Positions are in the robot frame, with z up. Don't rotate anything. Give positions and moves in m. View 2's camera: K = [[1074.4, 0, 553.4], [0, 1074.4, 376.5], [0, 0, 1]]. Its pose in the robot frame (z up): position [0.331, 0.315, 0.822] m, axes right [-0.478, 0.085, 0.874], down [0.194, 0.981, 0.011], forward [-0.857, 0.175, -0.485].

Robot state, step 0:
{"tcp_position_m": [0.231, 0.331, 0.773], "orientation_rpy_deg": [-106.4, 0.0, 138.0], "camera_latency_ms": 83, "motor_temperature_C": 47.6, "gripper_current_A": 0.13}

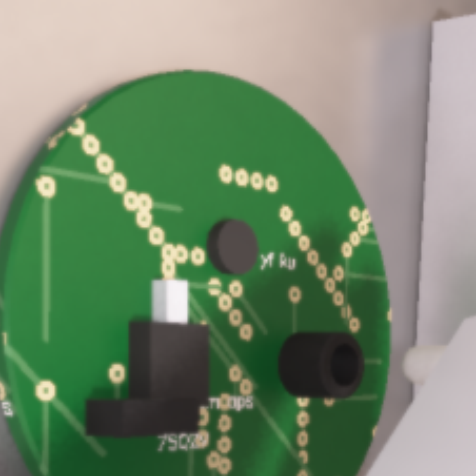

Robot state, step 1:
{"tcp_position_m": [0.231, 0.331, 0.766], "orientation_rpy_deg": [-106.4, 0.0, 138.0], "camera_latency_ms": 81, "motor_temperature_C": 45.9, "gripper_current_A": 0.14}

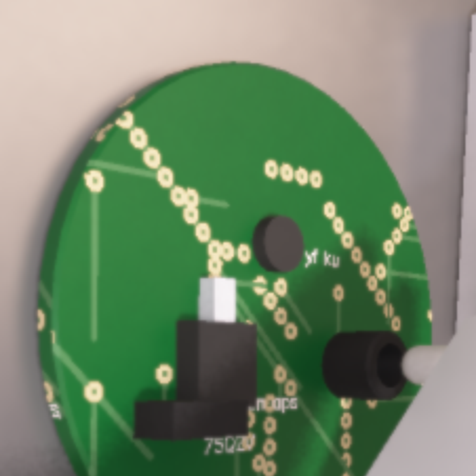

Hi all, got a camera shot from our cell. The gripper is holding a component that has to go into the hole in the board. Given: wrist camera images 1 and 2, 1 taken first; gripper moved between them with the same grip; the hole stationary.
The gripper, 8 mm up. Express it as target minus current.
[0.000, 0.000, 0.008]
